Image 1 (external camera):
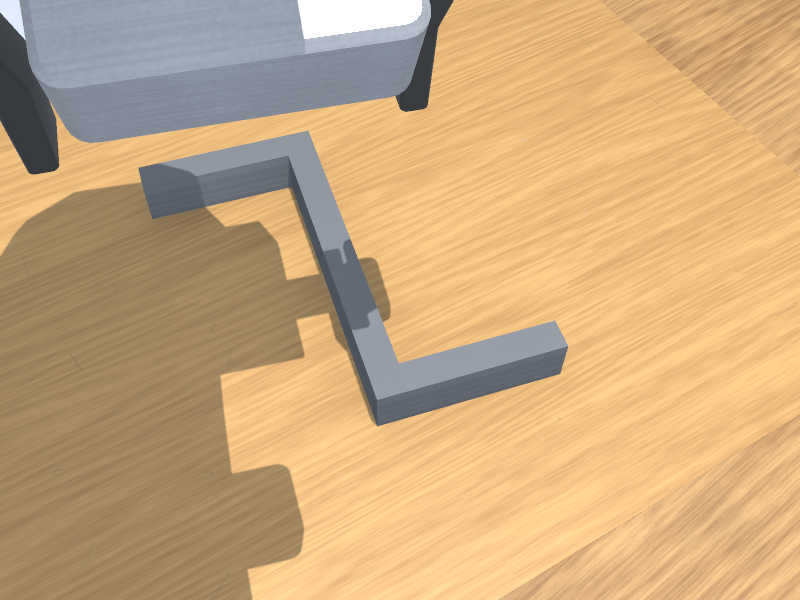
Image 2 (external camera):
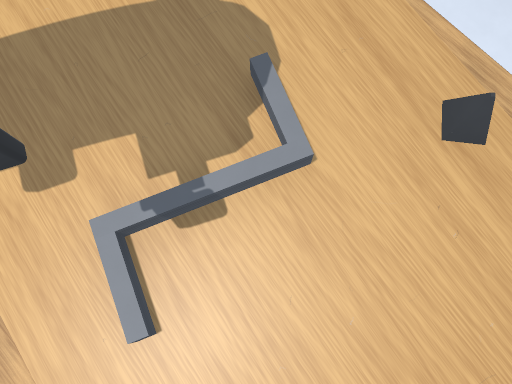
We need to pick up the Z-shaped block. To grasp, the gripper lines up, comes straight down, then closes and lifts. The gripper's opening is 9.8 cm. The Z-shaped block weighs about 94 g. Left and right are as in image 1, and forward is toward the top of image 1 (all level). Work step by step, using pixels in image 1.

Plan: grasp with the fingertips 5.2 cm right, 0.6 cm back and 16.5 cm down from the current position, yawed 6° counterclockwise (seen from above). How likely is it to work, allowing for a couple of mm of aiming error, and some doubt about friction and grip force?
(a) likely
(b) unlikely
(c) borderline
Open fingertips: (289, 442) and (502, 375)
Their height above the table: 1.0 cm
Way in: a finger hits the Z-shaped block at (525, 358).
Answer: b
